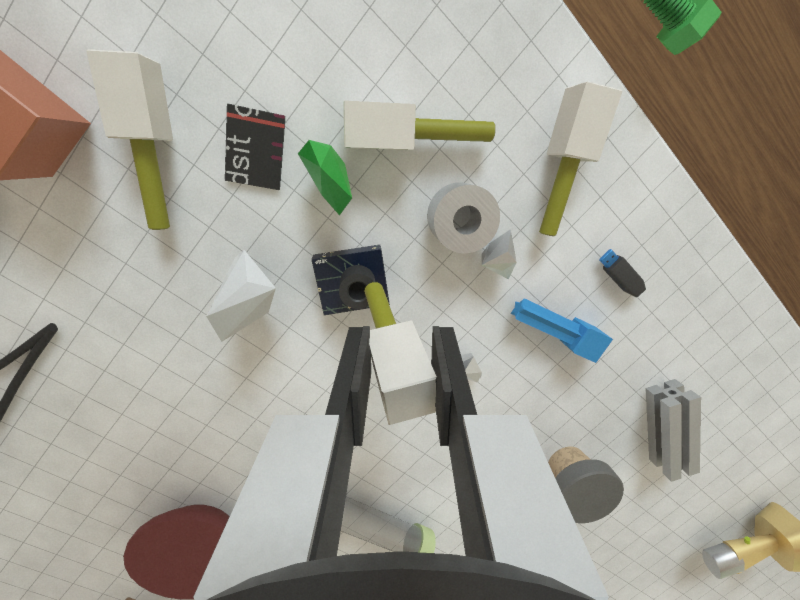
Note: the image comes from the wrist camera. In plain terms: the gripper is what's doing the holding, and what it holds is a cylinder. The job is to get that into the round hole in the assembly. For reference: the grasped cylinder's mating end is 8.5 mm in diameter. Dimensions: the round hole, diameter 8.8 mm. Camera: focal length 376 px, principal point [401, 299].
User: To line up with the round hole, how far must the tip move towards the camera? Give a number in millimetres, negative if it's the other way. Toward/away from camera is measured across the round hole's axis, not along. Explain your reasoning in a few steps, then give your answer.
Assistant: Tip at [373, 289], round hole at [357, 291]
Gap along the axis ≈ 1.3 mm
Pushed straight in, it lands at [373, 288]
Its miss has a component of 2.2 px nearer to the camera
Scale that way ≈ 2.05 px/mm
Offset = 2.2 / 2.05 = 1.1 mm
Answer: -1.1
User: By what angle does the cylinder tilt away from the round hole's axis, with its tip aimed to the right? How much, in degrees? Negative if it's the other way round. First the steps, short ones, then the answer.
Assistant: Tip at [373, 289]
50 mm back along its center line: [399, 366]
If it were straight, that would be at [380, 338]
The difference has a component of 18.6 px to the right
At about 2.92 px/mm, that's 18.6 / 2.92 = 6.4 mm
Its tail end leans asin(6.4 / 50) = 7° that way, so its tip points to the left
Answer: -7
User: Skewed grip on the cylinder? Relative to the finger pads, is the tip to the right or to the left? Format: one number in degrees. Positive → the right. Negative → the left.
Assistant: -14
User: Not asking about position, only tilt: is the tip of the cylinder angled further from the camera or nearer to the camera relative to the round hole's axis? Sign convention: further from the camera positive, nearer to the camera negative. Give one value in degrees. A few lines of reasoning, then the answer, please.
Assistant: Tip at [373, 289]
50 mm back along its center line: [399, 366]
If it were straight, that would be at [380, 338]
The difference has a component of 32.5 px further from the camera
At about 2.58 px/mm, that's 32.5 / 2.58 = 12.6 mm
Its tail end leans asin(12.6 / 50) = 15° that way, so its tip points nearer to the camera
Answer: -15
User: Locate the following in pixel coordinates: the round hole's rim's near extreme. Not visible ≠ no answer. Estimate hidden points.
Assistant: [357, 282]
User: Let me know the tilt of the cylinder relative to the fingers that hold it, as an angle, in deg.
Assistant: 19°
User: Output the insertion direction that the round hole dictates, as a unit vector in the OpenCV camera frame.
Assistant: [-0.11, -0.35, 0.93]
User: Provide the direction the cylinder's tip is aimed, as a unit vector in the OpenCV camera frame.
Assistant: [-0.24, -0.57, 0.79]
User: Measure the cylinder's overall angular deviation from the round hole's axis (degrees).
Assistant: 16°
